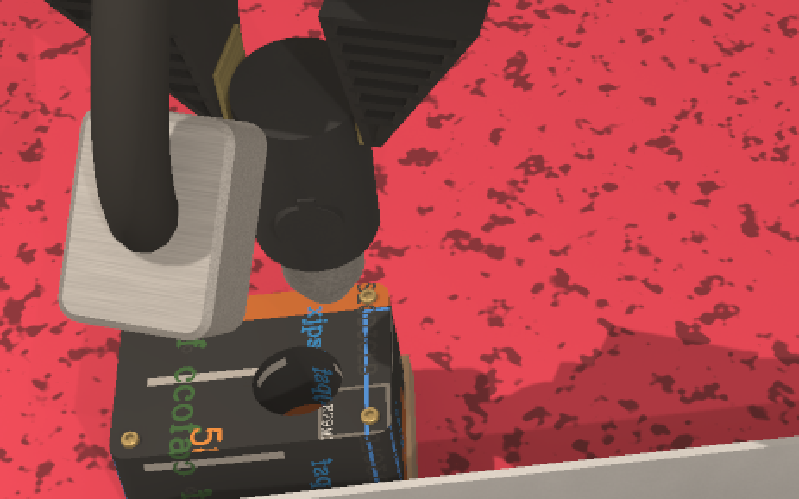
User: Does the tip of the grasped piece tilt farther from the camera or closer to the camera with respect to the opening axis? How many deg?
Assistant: 8° farther
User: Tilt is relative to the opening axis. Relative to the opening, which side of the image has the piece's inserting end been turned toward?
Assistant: Left
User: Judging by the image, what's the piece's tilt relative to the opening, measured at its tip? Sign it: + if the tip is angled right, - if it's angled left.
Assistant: -2°
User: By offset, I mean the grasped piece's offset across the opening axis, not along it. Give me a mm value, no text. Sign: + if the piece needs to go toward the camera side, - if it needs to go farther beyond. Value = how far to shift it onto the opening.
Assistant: 7.6
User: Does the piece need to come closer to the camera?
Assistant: Yes.
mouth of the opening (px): [297, 380]
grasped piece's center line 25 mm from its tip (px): [317, 223]
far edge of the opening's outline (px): [290, 347]
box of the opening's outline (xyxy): [252, 346, 341, 415]
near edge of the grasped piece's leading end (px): [330, 303]
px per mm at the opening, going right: 3.9
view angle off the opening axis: 43°
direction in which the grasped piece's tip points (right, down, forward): [0.09, 0.66, 0.74]
